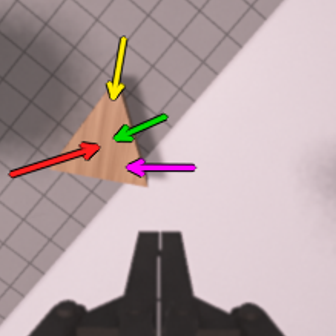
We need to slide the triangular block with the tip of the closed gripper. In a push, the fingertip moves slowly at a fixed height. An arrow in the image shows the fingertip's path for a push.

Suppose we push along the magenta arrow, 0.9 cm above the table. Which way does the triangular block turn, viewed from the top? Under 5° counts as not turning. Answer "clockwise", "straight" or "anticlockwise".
clockwise
